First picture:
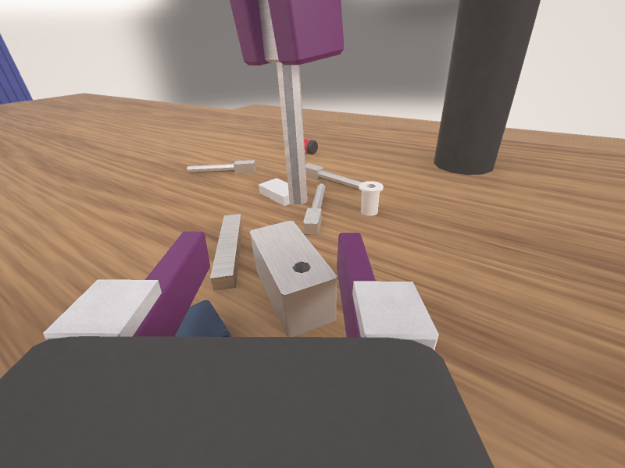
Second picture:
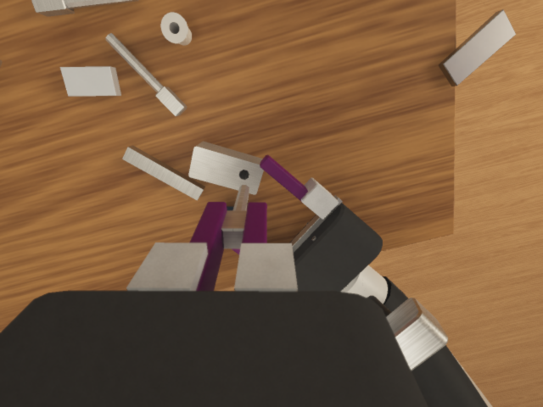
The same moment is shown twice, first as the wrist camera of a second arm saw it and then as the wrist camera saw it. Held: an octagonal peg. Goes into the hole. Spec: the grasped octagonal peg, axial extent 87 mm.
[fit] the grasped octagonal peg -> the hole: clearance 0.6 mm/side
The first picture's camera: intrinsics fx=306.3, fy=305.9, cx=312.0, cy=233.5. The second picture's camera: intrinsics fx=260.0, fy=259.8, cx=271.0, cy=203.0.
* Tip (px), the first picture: (298, 200)
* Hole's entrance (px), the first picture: (301, 266)
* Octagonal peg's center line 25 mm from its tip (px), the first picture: (294, 150)
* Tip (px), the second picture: (244, 189)
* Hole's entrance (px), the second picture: (244, 174)
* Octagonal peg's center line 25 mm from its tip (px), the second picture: (242, 199)
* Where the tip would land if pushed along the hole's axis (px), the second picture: (246, 175)
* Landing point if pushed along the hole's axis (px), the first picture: (303, 269)
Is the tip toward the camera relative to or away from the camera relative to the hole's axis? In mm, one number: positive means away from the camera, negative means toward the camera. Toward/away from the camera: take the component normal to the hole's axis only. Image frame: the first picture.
-2.6
